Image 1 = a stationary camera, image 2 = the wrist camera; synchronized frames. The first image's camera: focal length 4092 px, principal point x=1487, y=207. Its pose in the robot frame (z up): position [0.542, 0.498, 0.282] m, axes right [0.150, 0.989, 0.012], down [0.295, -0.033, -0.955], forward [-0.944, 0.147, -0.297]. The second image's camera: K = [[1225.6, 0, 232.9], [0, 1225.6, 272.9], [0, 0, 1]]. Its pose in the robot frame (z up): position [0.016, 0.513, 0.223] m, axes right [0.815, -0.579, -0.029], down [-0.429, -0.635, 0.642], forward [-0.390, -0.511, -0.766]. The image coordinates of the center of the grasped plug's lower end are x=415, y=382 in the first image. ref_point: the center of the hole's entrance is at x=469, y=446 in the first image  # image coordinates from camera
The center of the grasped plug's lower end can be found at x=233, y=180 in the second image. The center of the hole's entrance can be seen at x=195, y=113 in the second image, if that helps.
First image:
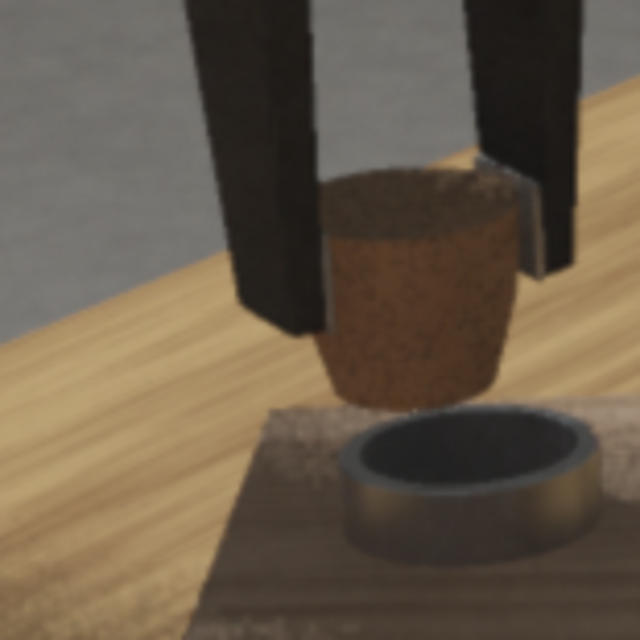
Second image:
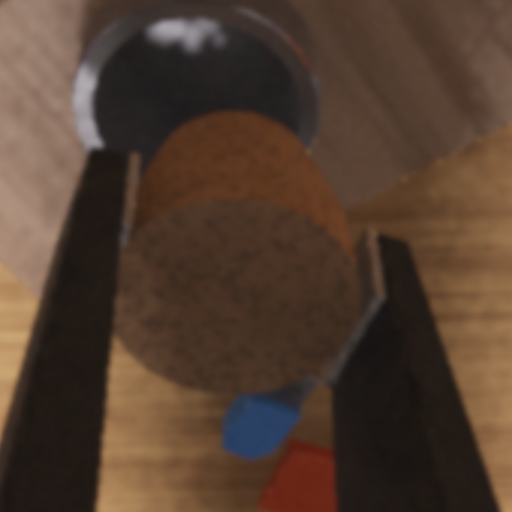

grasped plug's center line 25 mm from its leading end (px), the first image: x=403, y=223
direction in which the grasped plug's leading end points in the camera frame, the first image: [-0.02, 0.94, 0.33]
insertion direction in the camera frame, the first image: [-0.01, 0.95, 0.30]
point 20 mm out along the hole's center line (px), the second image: x=188, y=190
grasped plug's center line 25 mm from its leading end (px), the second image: x=232, y=287
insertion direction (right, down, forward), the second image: [0.03, -0.64, 0.77]
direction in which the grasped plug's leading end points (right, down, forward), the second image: [0.00, -0.63, 0.78]
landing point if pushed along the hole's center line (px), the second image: x=235, y=137
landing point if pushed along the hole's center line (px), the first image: x=420, y=454
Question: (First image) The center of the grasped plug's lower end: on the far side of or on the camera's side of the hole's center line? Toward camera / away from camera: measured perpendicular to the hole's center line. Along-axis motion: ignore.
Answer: camera's side
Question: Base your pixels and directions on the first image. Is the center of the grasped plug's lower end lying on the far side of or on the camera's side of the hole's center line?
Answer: camera's side
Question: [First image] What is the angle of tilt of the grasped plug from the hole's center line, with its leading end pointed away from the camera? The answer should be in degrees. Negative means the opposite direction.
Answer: 2
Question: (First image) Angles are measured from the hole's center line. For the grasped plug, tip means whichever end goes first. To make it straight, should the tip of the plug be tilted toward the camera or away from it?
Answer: The tip should be tilted 2° toward the camera.
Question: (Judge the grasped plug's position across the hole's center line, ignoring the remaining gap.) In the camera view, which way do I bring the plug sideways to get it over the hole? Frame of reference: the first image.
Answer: To the right
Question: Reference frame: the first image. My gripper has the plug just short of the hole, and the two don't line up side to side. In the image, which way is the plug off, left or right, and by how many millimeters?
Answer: Left, 7.1 mm
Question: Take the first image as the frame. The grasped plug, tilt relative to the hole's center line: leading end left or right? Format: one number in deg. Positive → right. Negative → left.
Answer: 0
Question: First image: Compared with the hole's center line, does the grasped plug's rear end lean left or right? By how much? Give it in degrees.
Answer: 0 deg
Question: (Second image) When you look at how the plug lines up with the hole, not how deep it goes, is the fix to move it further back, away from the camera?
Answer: No
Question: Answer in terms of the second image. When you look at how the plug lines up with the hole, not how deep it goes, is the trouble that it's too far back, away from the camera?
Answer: Yes
